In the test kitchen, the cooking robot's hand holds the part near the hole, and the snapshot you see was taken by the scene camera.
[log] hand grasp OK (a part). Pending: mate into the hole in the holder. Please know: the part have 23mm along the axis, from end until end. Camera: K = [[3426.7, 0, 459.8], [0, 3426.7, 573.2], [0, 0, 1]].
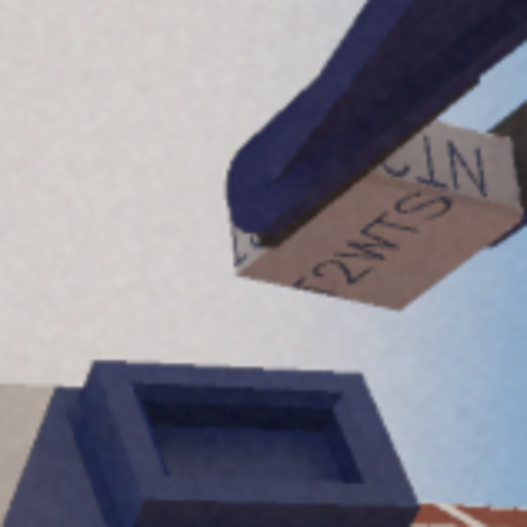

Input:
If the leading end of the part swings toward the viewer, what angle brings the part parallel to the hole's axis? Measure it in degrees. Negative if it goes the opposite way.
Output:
13
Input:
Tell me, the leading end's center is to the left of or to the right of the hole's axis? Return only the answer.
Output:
Left
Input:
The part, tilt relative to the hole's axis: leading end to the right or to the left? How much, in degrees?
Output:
Left, 19°
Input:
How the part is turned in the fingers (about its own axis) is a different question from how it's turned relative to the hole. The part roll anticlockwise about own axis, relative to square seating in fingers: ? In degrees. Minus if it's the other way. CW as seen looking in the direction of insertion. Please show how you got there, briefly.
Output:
Across its leading end, its midline runs from (306, 224) to (314, 291)
Square in the fingers, that would run from (301, 223) to (319, 291)
So it's rolled about 9° clockwise
Final answer: -9
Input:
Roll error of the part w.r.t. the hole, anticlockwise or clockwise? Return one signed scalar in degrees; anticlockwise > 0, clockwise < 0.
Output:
-1
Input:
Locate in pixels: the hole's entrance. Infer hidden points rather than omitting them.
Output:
(257, 433)
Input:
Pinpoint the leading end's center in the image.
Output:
(310, 257)
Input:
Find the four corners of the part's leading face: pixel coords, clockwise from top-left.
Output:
(229, 206), (380, 241), (389, 307), (236, 274)
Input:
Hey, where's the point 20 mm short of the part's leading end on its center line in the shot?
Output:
(422, 167)
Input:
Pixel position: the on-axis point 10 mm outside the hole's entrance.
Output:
(288, 364)
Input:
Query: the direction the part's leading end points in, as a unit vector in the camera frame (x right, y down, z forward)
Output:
[-0.59, 0.37, 0.72]
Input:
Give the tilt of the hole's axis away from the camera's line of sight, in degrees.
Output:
51°
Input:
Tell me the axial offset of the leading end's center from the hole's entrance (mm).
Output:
22.7 mm
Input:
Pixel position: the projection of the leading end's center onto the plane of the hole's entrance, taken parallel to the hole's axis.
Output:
(240, 416)
